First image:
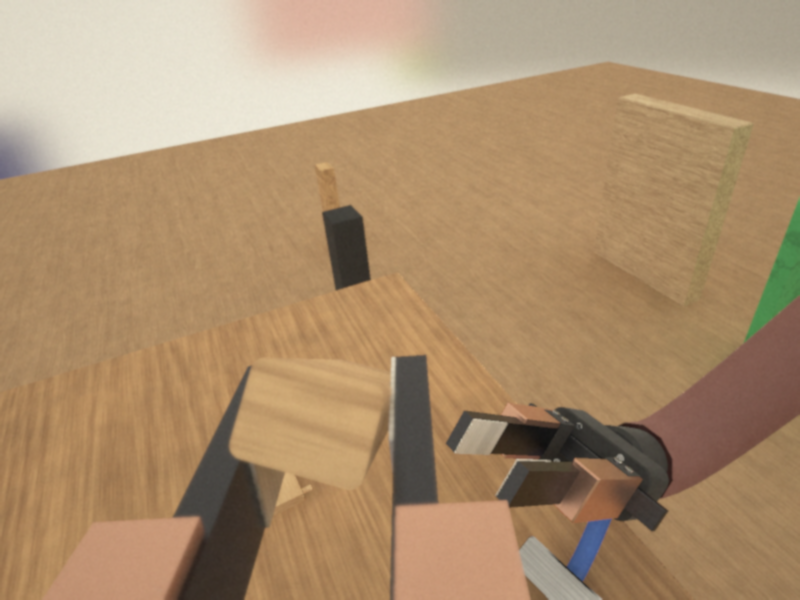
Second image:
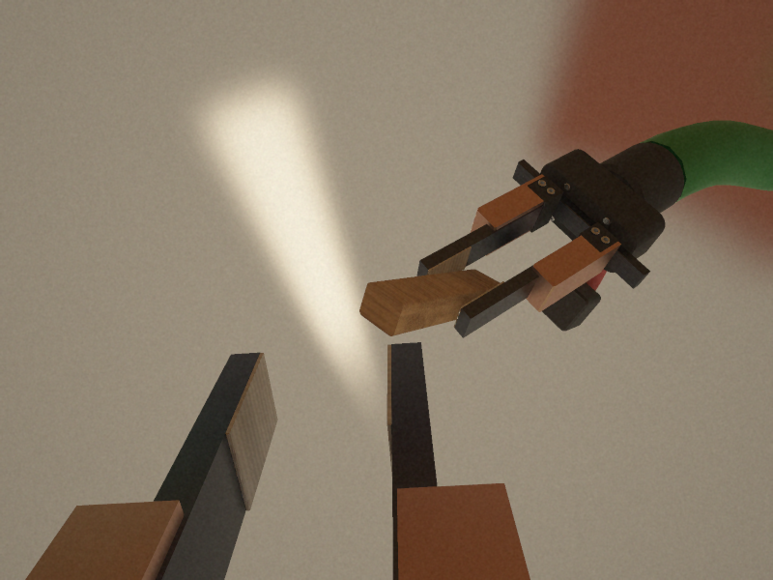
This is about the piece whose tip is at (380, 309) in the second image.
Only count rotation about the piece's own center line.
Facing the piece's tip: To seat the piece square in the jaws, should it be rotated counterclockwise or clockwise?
clockwise
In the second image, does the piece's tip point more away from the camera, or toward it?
toward
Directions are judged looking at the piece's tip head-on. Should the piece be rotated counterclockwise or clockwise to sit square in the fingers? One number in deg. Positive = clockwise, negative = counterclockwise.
18
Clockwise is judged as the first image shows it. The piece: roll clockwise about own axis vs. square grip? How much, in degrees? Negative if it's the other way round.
18
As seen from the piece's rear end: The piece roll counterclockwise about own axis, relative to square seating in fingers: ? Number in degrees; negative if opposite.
-18
